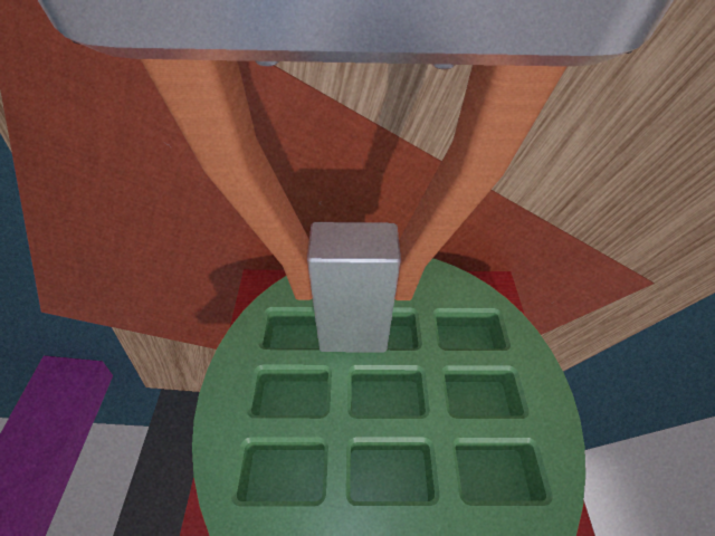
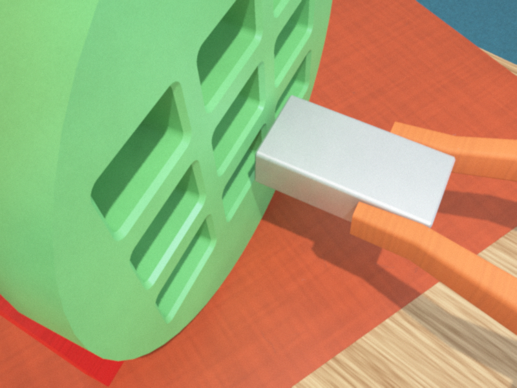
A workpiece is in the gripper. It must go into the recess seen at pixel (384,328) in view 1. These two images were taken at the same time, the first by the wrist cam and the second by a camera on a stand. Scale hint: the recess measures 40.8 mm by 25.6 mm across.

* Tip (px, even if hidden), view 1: (353, 334)
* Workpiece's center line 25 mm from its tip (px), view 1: (353, 311)
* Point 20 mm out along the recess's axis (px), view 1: (387, 311)
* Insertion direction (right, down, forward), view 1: [-0.02, 0.61, 0.80]
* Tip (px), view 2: (272, 137)
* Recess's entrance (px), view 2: (246, 173)
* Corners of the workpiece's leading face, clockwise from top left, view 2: (290, 95), (286, 124), (254, 179), (255, 153)
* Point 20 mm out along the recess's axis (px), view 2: (285, 188)
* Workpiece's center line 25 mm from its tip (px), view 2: (320, 157)
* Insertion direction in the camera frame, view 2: [-0.89, -0.36, 0.27]
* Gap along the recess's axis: 0.4 cm
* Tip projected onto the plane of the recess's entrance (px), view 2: (264, 134)
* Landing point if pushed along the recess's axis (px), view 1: (353, 337)

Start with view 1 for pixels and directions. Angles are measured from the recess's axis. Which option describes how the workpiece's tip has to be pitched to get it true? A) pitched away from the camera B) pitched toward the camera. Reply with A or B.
A

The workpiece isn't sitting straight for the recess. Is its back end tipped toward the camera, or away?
Away

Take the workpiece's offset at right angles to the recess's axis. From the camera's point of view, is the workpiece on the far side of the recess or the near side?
The near side

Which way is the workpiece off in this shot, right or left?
It's off to the left.

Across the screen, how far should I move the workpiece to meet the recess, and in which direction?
19 mm to the right

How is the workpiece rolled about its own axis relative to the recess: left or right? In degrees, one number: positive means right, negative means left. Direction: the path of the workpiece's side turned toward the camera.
0
